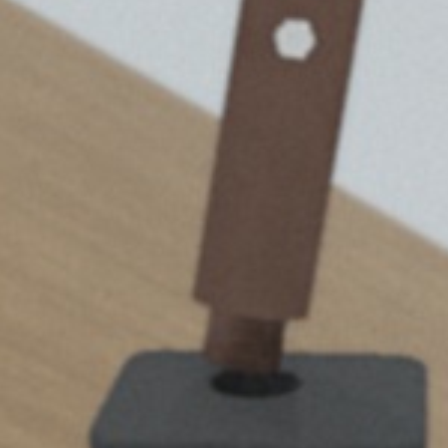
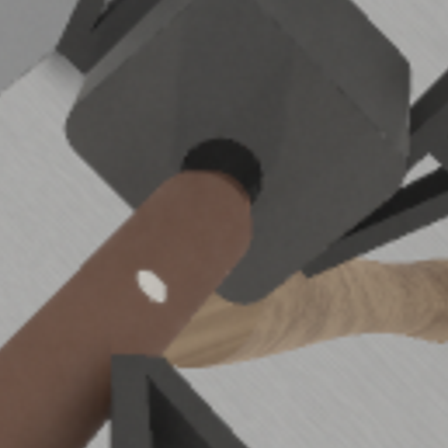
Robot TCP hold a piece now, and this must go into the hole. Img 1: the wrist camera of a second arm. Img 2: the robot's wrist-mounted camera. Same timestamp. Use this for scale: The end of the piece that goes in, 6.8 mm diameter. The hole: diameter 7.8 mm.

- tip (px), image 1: (240, 362)
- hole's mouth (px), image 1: (255, 382)
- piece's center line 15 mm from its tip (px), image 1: (270, 189)
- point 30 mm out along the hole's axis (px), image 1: (252, 23)
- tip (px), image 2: (217, 203)
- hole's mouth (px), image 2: (221, 177)
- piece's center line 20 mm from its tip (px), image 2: (144, 284)
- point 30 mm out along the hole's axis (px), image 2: (183, 314)
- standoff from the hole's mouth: 1 mm
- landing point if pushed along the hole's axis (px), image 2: (218, 198)
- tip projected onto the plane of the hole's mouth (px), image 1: (240, 375)
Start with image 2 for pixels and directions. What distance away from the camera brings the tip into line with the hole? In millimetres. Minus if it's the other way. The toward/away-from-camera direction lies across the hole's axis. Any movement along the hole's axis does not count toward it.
-2
